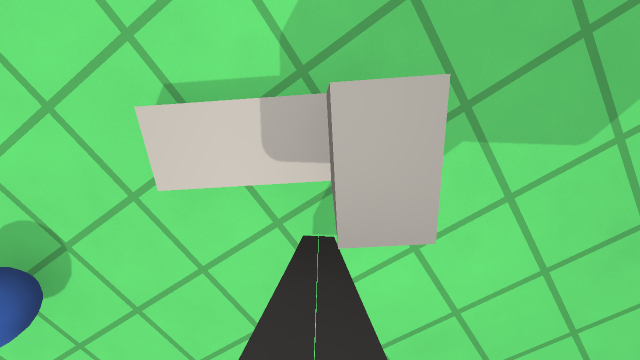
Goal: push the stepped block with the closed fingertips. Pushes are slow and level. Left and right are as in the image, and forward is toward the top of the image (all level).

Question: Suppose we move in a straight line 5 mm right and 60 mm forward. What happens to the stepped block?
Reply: It slides, and turns counterclockwise by about 25° (seen from above).

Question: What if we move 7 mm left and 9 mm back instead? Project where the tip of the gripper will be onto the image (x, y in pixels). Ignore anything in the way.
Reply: (303, 261)

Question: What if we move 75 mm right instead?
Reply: (492, 245)
